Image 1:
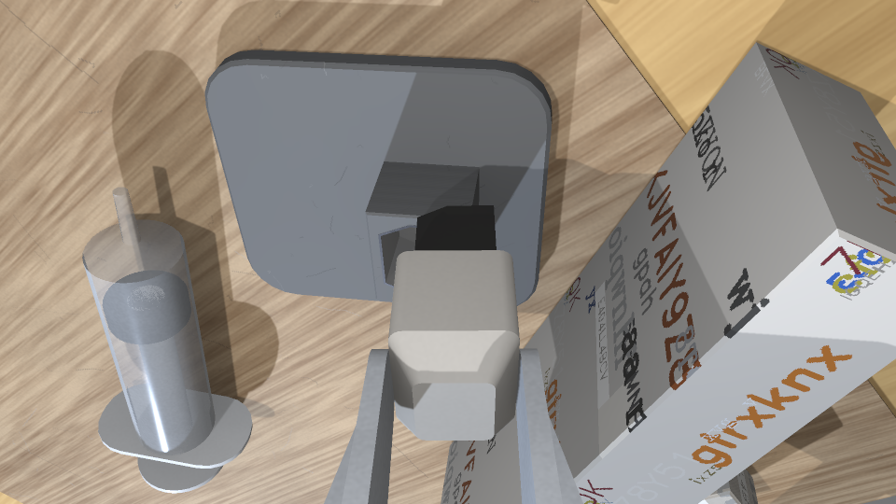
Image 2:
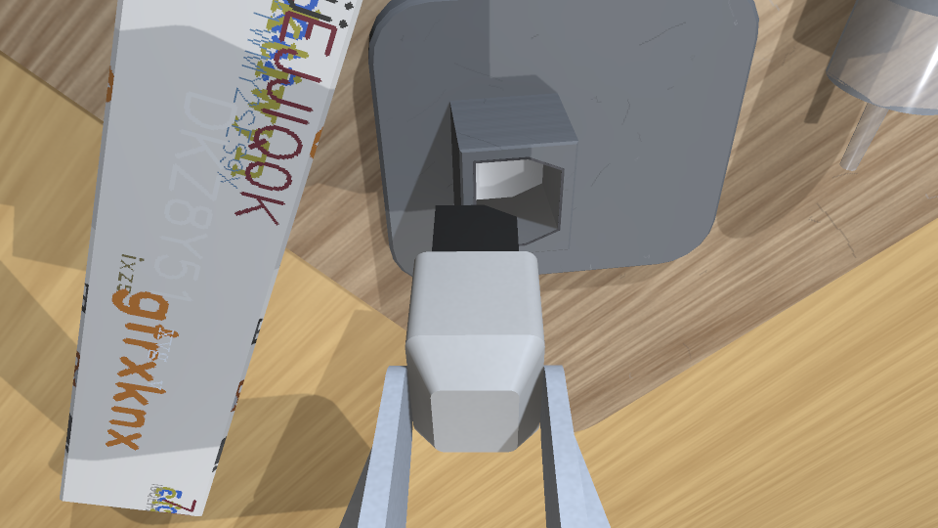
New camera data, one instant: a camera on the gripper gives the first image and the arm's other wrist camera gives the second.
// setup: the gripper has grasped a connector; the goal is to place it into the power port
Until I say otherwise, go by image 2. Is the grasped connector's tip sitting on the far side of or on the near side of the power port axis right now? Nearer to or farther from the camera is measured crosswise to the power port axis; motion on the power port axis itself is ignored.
Far side

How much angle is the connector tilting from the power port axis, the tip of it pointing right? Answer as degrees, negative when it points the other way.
7.1

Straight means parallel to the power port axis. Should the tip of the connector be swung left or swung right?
It should be swung left.

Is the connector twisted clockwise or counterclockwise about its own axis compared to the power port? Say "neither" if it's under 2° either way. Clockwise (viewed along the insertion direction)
neither

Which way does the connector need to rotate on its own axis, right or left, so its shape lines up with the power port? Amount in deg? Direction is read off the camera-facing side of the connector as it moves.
0.0°
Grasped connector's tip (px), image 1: (455, 241)
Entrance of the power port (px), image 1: (419, 262)
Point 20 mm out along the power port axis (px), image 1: (400, 339)
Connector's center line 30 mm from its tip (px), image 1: (454, 365)
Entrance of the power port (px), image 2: (518, 203)
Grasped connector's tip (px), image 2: (477, 243)
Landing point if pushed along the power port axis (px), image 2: (476, 239)
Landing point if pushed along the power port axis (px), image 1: (456, 237)

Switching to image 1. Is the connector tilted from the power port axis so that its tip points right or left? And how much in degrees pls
Left, 6.8°

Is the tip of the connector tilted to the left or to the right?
The tip is tilted to the left.

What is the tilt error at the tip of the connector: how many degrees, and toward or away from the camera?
2.0° away from the camera

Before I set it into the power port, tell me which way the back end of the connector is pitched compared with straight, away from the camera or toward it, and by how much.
Toward the camera by 2.0°
